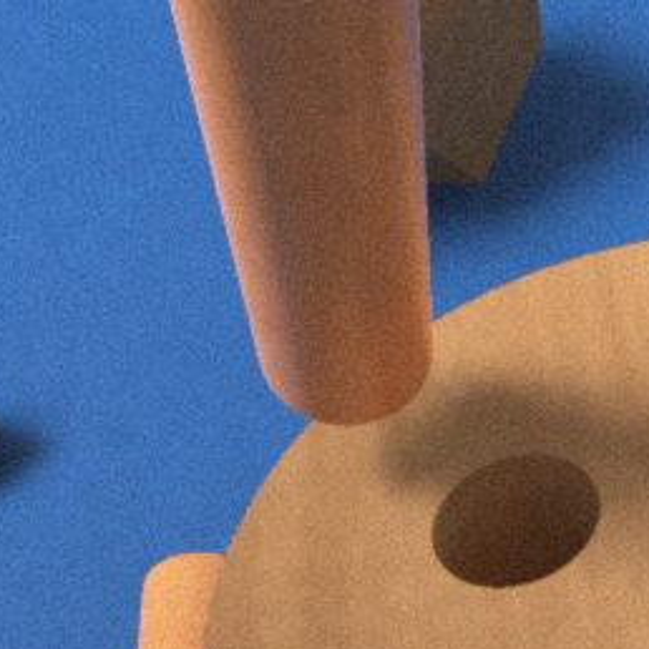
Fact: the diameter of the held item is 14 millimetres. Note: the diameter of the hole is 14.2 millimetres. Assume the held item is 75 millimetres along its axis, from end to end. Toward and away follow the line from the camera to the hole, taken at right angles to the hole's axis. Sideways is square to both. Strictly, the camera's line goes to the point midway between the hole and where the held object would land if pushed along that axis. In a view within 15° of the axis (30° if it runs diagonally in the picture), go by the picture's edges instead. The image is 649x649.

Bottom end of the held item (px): (346, 348)
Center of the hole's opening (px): (515, 519)
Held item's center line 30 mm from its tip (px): (311, 103)
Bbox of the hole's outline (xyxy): [431, 454, 600, 588]
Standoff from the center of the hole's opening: 9.9 mm
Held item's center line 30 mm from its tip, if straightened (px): (183, 7)
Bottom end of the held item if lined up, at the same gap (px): (480, 433)
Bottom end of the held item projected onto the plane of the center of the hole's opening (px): (387, 433)
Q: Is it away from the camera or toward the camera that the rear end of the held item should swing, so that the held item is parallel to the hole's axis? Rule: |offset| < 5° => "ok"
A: Away
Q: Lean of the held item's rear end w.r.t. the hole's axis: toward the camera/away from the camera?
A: Toward
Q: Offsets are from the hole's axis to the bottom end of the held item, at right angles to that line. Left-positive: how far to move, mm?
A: -6.9 mm
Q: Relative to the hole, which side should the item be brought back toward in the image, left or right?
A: Right
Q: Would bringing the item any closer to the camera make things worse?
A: No
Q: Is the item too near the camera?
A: No
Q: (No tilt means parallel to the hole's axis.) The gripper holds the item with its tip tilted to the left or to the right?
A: The tip is tilted to the left.
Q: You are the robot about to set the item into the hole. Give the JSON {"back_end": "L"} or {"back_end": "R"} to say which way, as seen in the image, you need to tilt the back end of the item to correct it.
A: {"back_end": "L"}
